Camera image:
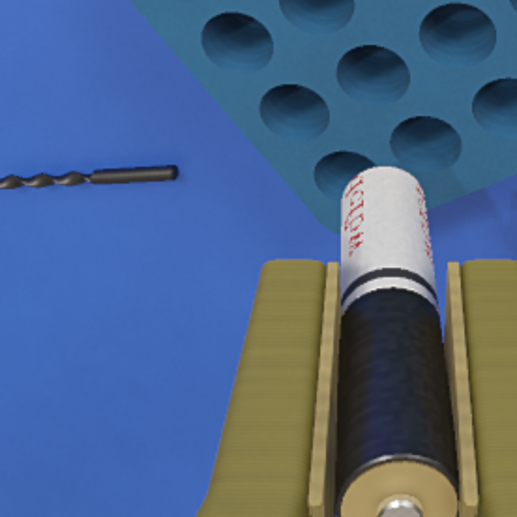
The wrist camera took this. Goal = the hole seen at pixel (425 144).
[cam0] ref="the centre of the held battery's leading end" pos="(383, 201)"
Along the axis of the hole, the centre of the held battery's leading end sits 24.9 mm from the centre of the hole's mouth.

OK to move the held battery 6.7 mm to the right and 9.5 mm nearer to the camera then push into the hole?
No. That move goes the wrong way. Swing the held battery's tail end 8° to the left and 9° further from the camera, pivoting on its tip. Shift the held battery 6.7 mm to the right and 9.5 mm further from the camera. Then push it straight in.
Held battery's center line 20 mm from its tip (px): (388, 292)
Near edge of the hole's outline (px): (429, 116)
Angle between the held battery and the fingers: 14°
